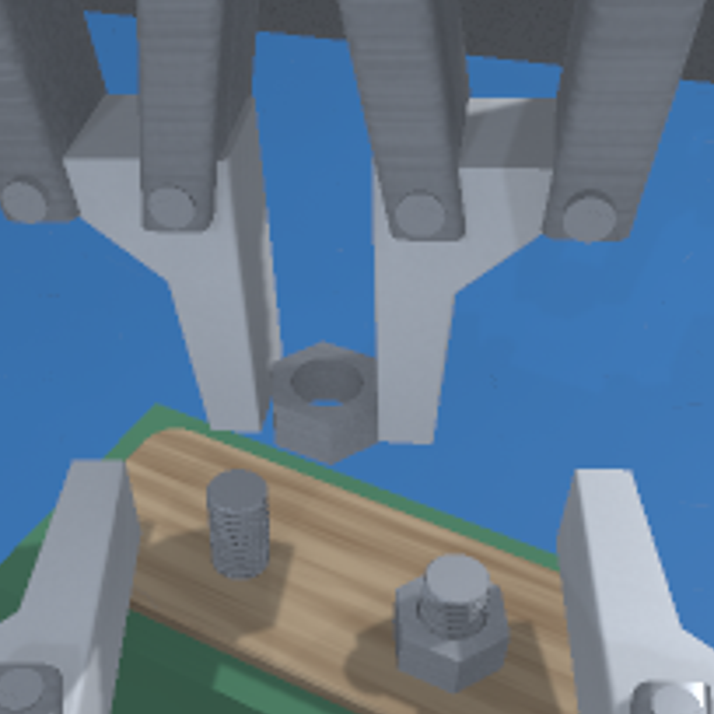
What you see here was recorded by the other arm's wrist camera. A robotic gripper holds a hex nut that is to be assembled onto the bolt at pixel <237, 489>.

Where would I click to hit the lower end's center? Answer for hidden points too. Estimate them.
(326, 423)
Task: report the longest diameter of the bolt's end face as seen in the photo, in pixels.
61 px
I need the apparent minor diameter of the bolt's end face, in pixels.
43 px
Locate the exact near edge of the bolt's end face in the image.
(236, 511)
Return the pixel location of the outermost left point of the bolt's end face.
(206, 489)
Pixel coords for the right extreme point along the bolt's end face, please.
(267, 489)
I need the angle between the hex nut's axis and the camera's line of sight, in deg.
46°
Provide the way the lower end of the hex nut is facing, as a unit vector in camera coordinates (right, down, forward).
[0.01, 0.67, 0.74]
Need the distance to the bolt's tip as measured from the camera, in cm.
13.7 cm
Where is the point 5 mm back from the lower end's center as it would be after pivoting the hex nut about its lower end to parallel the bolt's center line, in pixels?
(327, 392)
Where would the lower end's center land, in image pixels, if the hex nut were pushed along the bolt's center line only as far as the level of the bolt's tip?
(324, 469)
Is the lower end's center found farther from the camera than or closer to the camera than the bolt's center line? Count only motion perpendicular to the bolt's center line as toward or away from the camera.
Farther
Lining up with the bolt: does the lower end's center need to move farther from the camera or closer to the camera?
Closer
